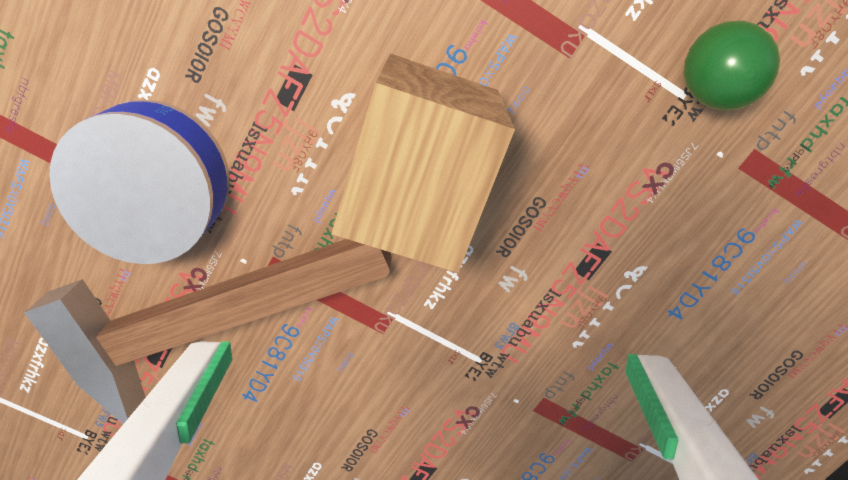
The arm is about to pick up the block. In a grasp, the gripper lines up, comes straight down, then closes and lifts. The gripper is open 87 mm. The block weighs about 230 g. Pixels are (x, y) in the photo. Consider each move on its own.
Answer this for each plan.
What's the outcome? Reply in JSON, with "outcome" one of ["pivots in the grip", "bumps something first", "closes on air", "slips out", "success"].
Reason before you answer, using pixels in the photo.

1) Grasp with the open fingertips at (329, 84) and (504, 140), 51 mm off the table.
Way in: clear.
The fingers overlap it by 34 mm from their tips.
Width at the pads: 61 mm
Once gripped, the pads press on it head-on.
Weight: about 230 g
Center of mass: (422, 155), 22 mm horizontally from the middle of where it's gripped
The pads can hold that.
Answer: {"outcome": "success"}

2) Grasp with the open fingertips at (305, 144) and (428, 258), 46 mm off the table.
Way in: clear.
The fingers overlap it by 39 mm from their tips.
They meet a corner or a slope.
That's too steep for friction to hold.
Answer: {"outcome": "slips out"}
